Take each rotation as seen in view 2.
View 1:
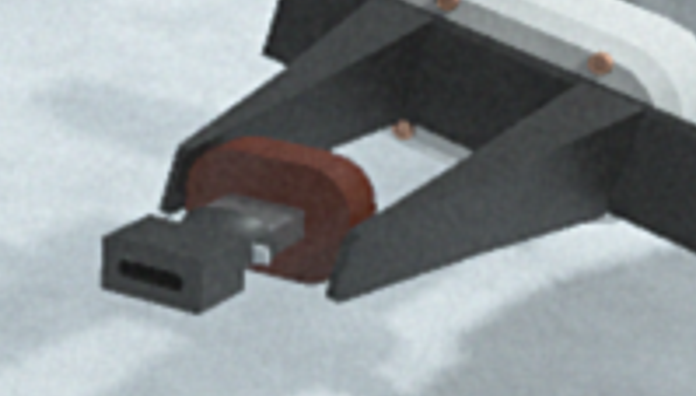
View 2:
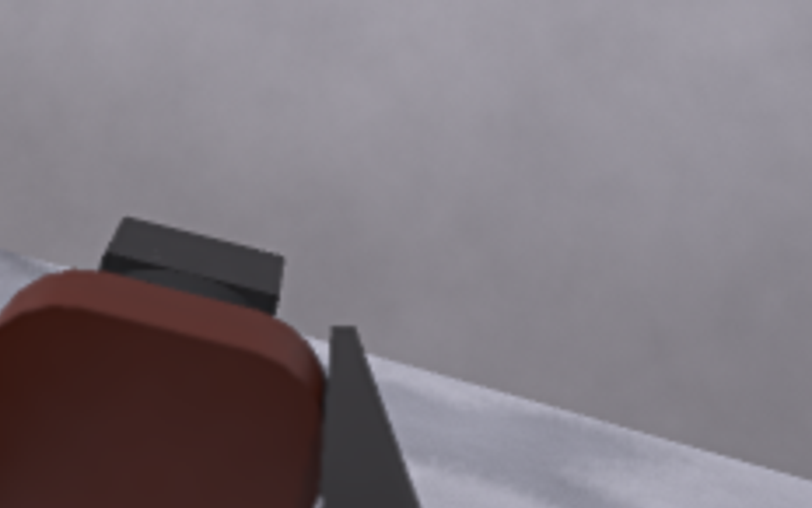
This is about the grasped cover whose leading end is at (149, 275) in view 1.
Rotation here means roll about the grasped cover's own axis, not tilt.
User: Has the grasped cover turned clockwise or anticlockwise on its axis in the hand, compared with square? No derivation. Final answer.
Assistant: clockwise
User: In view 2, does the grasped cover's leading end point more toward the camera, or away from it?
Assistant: away
